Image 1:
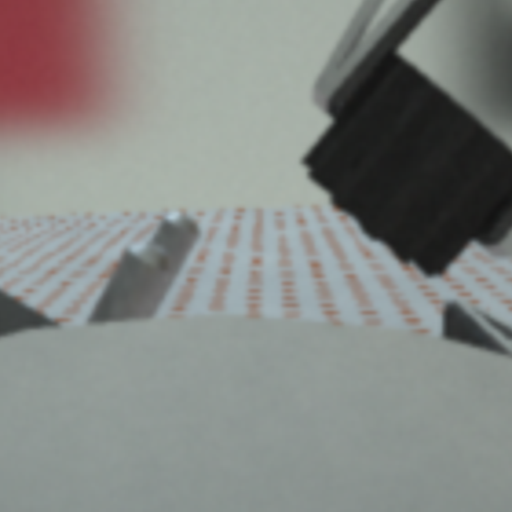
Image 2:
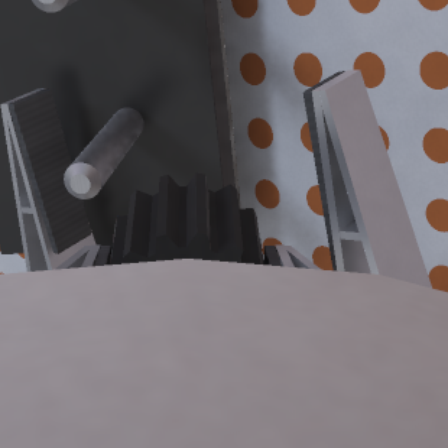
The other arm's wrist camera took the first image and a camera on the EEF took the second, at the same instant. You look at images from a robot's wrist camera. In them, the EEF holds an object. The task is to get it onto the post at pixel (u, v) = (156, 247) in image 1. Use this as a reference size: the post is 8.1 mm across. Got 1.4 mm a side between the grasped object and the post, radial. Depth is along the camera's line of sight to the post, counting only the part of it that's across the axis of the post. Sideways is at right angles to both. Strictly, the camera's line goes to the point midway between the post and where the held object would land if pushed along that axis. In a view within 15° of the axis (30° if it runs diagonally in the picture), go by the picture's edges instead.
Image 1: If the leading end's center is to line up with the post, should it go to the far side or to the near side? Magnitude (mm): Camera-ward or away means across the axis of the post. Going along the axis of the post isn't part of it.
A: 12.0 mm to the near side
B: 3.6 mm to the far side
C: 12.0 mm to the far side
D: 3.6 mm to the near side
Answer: B
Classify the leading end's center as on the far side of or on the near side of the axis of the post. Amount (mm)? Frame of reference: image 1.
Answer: near side, 3.6 mm
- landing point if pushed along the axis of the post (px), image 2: x=203, y=197
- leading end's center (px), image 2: x=187, y=238
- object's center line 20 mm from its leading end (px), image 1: x=460, y=113
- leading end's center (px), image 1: x=371, y=217
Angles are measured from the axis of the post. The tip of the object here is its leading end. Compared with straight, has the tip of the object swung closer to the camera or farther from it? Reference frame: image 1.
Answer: farther
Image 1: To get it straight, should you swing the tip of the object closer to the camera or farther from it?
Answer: closer
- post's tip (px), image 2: x=80, y=184
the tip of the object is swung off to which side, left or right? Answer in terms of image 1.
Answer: left
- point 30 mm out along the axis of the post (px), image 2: x=34, y=241
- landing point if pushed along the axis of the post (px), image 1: x=298, y=337
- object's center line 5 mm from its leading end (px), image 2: x=187, y=252
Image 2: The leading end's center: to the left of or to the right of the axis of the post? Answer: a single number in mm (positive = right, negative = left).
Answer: 23.0
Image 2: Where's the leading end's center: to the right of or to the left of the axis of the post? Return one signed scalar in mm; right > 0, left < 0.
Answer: 23.0
